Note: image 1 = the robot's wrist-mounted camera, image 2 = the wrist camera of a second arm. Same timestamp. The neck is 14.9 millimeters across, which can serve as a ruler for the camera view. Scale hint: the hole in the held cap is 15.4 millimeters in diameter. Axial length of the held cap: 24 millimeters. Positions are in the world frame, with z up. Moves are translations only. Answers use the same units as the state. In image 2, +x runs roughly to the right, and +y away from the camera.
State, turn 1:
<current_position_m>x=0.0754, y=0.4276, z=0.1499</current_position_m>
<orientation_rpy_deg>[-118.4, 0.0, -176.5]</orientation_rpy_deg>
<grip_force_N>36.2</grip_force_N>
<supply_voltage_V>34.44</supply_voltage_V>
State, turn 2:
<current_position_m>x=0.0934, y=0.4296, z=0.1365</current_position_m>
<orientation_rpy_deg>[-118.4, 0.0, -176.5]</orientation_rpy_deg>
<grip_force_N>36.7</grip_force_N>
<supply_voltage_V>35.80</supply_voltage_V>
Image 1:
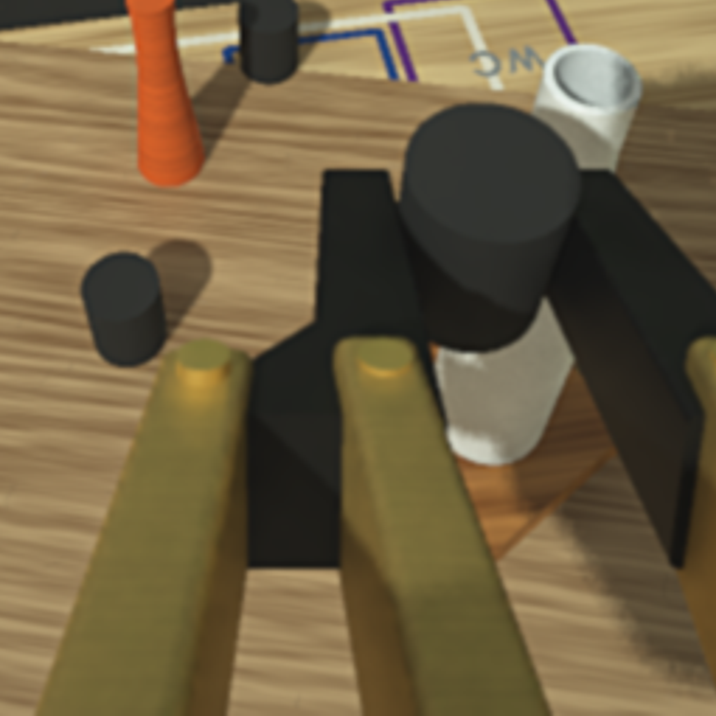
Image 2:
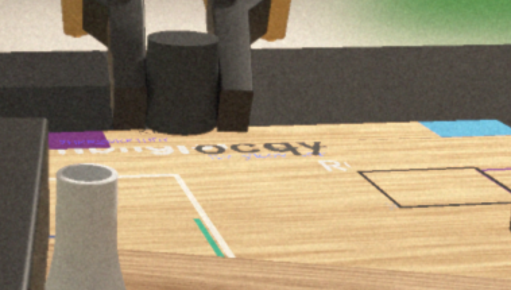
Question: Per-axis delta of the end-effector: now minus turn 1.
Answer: x=0.0180, y=0.0020, z=-0.0134

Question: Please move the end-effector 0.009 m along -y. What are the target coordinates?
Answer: x=0.0934, y=0.4206, z=0.1365

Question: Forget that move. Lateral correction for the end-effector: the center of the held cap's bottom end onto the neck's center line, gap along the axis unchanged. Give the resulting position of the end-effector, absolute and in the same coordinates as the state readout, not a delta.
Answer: x=0.0711, y=0.3913, z=0.1365

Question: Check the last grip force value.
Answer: 36.7 N
